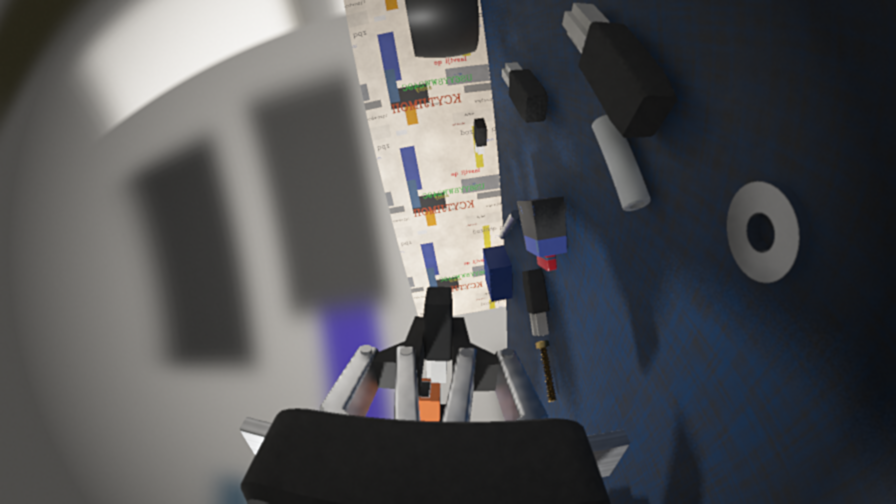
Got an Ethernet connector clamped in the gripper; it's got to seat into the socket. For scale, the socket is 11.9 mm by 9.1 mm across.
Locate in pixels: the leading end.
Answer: (439, 374)
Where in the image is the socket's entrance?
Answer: (422, 389)
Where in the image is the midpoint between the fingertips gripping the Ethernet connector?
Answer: (439, 329)
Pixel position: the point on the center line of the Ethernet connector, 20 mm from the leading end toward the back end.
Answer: (438, 341)
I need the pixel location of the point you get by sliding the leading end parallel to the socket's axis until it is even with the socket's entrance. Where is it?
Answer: (438, 392)
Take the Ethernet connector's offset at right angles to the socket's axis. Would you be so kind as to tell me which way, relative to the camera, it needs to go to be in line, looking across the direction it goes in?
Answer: Away from the camera
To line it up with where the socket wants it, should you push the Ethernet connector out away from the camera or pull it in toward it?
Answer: Push out
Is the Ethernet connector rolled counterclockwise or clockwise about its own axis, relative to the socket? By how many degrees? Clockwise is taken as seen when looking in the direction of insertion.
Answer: 0 degrees
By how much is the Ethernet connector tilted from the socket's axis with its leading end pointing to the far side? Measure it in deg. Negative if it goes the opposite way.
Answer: 4
